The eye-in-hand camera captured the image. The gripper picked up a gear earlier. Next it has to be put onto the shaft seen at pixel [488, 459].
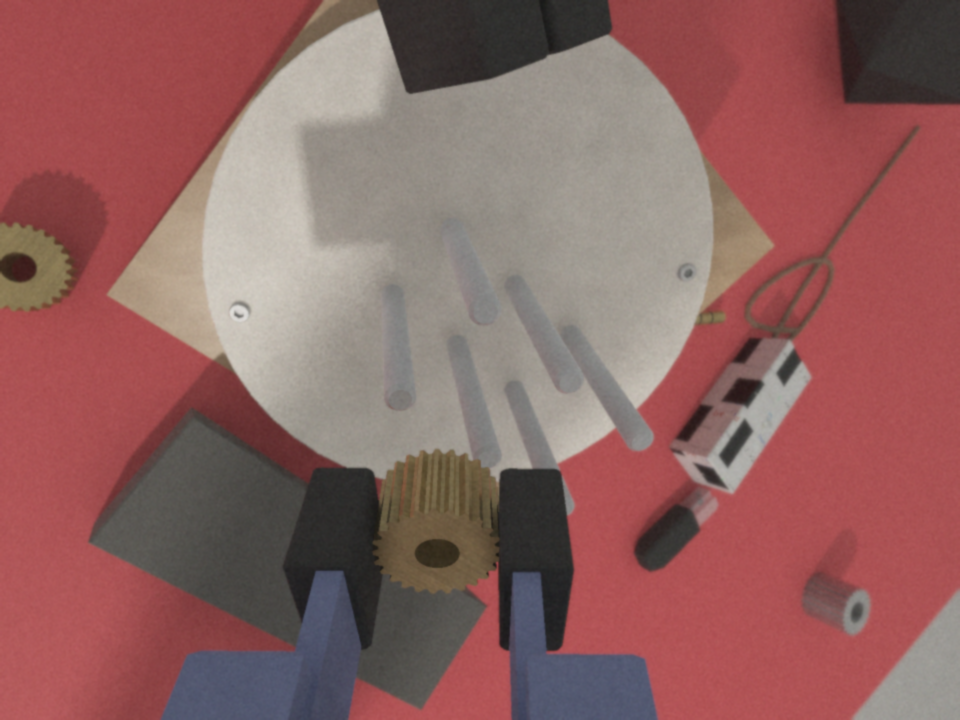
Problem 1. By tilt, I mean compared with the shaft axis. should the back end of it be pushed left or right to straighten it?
right
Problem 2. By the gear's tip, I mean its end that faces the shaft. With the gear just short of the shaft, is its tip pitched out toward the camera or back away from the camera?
Out toward the camera
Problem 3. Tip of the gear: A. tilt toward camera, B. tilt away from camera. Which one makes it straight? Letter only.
B
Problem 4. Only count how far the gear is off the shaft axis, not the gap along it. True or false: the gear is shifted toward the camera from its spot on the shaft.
True
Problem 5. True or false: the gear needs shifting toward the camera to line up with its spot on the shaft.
False
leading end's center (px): (440, 492)
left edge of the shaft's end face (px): (477, 462)
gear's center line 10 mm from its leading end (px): (438, 534)
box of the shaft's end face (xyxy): [477, 451, 498, 468]
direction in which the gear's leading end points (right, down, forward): [-0.02, -0.56, 0.83]
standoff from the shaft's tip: 13 mm
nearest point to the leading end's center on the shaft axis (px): (499, 500)
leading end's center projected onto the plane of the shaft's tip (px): (433, 450)
